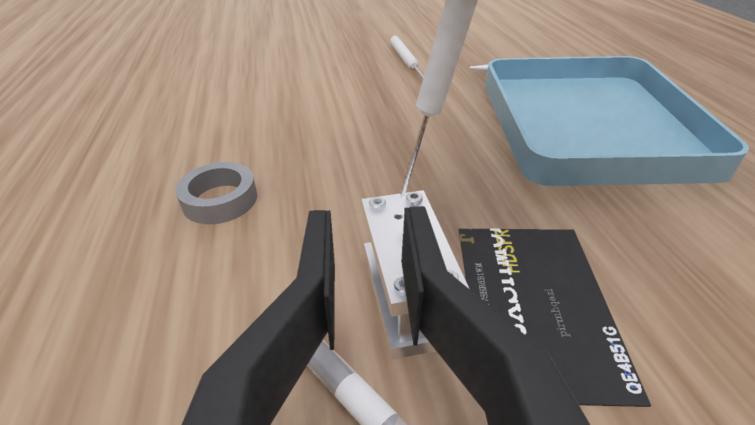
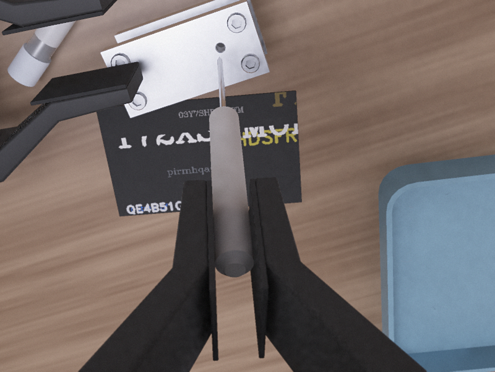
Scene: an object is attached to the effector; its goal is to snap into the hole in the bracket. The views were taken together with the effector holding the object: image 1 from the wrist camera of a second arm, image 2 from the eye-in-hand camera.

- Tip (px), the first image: [401, 199]
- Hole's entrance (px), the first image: [398, 216]
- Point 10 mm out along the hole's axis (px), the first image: [398, 195]
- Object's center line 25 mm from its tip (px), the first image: [418, 140]
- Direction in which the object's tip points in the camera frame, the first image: [-0.22, 0.77, 0.59]
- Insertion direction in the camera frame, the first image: [0.02, 0.77, 0.64]
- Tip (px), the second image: [219, 56]
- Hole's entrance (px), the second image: [220, 47]
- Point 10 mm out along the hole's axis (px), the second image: [219, 55]
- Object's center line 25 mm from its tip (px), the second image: [222, 96]
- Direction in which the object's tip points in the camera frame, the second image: [-0.07, -0.65, 0.75]
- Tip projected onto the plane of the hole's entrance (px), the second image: [220, 50]
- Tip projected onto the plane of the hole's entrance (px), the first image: [400, 216]
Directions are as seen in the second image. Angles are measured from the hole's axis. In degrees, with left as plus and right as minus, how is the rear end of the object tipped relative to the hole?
-4°
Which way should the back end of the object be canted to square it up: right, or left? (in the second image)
It should be canted left.
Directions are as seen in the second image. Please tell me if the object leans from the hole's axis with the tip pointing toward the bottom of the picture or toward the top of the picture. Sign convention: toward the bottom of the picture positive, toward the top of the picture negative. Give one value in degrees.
-13
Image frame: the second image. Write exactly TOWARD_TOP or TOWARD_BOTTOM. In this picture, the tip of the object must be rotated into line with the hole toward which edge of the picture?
TOWARD_BOTTOM
